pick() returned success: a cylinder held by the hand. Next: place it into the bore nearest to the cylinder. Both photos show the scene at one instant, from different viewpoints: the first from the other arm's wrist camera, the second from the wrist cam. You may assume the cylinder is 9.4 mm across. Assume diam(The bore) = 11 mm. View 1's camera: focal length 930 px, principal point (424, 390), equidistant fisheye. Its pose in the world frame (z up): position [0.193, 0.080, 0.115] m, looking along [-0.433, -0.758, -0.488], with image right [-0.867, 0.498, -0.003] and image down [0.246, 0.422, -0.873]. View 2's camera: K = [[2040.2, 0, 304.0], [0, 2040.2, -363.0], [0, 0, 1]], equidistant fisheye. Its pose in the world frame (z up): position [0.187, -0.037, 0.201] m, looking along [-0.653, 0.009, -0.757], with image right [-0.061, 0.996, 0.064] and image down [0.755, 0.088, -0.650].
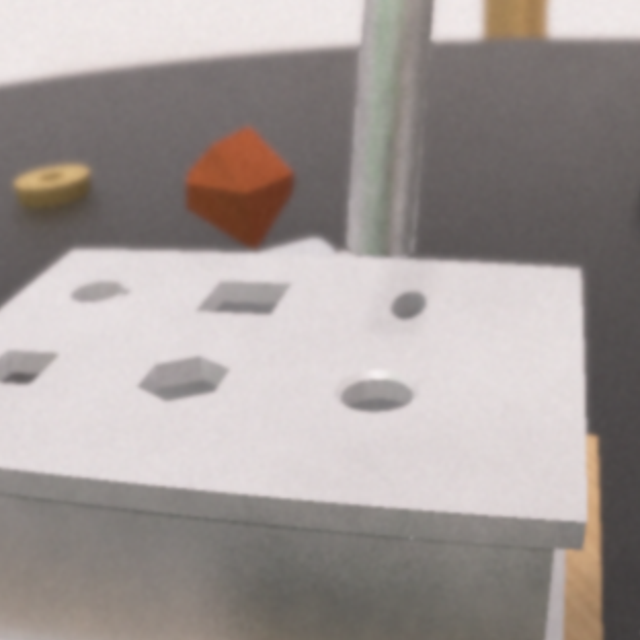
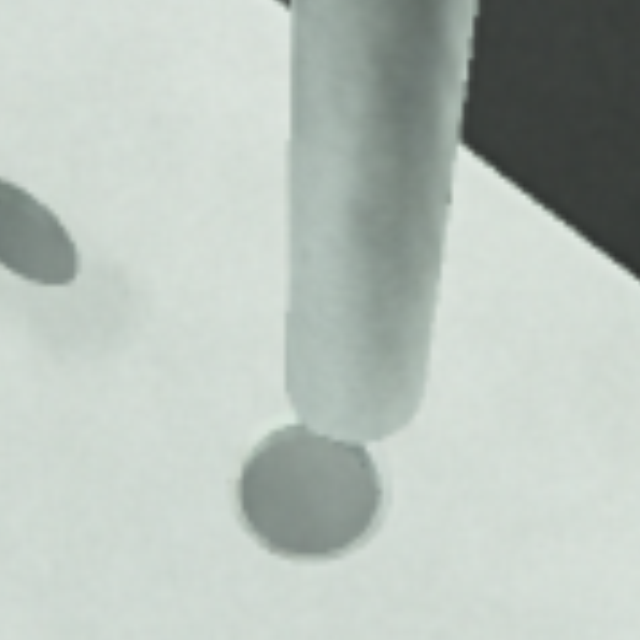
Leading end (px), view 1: (380, 251)
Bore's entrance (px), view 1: (376, 390)
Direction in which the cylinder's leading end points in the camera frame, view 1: [-0.08, 0.92, 0.38]
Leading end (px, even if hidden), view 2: (355, 385)
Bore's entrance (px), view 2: (310, 484)
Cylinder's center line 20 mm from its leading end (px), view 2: (366, 233)
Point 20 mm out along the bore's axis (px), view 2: (329, 402)
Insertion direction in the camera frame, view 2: [-0.06, 0.65, 0.76]
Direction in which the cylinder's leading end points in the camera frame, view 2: [-0.01, 0.75, 0.66]
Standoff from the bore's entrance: 23 mm
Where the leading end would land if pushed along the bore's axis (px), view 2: (330, 481)
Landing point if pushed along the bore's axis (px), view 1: (383, 394)
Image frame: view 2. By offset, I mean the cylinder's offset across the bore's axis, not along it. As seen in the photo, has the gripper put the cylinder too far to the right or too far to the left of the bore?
It has put it too far to the right.
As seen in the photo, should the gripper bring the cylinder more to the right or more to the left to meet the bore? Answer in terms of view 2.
It should bring it more to the left.
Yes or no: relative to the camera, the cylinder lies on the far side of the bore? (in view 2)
Yes
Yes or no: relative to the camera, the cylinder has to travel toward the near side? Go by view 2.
Yes
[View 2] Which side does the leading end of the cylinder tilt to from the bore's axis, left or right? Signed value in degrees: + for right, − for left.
4
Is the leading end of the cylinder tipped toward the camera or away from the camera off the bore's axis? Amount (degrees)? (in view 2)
Toward, 7°
